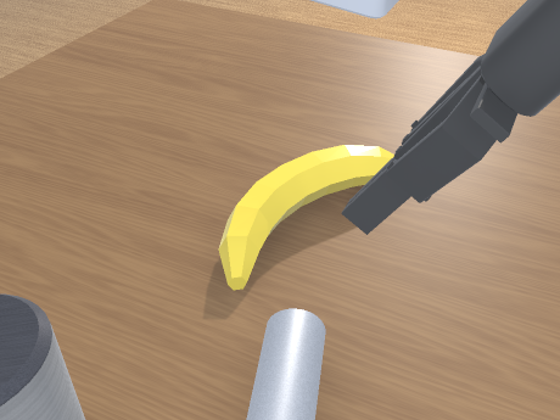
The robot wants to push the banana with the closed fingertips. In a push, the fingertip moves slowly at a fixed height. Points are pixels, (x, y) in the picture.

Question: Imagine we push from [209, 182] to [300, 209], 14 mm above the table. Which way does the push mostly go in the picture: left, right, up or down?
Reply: right

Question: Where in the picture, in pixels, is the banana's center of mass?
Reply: [300, 193]

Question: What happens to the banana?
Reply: It slides, and turns counterclockwise by about 35° (seen from above).
